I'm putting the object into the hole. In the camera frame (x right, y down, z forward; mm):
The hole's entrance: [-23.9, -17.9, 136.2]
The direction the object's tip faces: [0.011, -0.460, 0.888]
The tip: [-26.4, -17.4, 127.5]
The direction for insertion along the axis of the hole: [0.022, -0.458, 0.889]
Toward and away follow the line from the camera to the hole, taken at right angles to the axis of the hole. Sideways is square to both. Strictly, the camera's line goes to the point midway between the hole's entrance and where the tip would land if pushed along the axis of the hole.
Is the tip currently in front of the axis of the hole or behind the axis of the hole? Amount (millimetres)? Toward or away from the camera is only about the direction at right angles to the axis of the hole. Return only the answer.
In front, 1.8 mm
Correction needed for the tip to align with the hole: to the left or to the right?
Right
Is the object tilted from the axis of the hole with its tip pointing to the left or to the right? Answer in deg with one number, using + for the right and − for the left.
-1
